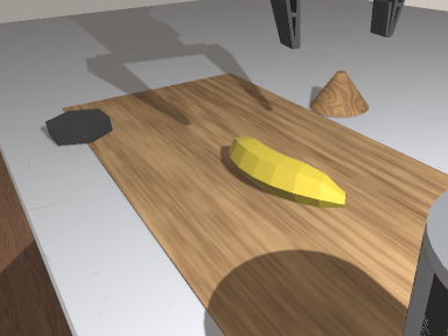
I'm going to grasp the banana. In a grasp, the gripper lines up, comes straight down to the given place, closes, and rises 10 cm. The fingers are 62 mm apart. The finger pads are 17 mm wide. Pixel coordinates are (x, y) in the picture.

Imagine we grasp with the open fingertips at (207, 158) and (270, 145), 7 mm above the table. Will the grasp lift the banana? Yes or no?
Yes
